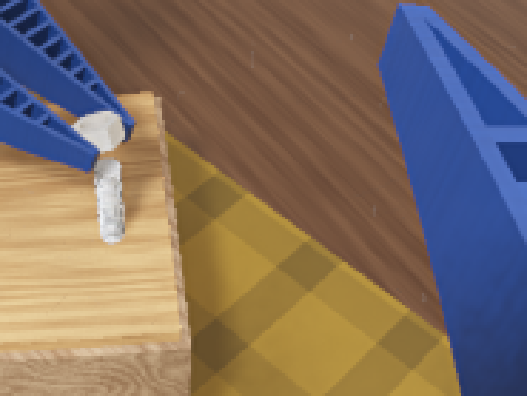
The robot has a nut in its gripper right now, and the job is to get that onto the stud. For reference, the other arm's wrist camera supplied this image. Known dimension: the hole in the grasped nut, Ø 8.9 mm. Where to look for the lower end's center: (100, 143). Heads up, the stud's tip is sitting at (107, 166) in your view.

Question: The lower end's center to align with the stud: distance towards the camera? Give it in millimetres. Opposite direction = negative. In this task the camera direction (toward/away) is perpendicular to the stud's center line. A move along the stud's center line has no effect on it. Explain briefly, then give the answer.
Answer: Lower end at (100, 143), stud at (107, 166)
Gap along the axis ≈ 10.5 mm
Pushed straight on, it lands at (103, 168)
Its miss has a component of 1.8 px towards the camera
Scale that way ≈ 2.54 px/mm
Offset = 1.8 / 2.54 = 0.7 mm
Answer: -0.7
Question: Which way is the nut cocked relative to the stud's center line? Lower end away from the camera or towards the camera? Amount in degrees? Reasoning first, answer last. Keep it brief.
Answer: If it were straight, the nut would be seen about 44° from end-on
It's seen about 67° from end-on
Its rear end leans 67 - 44 = 23° away from the camera, so its lower end points towards the camera
Answer: Towards, 23 degrees
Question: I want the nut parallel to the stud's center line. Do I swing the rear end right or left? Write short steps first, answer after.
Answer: Lower end at (100, 143)
10 mm back along its center line: (91, 112)
If it were straight, that would be at (98, 118)
The difference has a component of 7.0 px left
At about 3.63 px/mm, that's 7.0 / 3.63 = 1.9 mm
Its rear end leans asin(1.9 / 10) = 11° that way, so its lower end points right
Answer: Right
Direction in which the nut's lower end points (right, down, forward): [0.28, 0.91, 0.32]
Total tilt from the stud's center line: 25 degrees
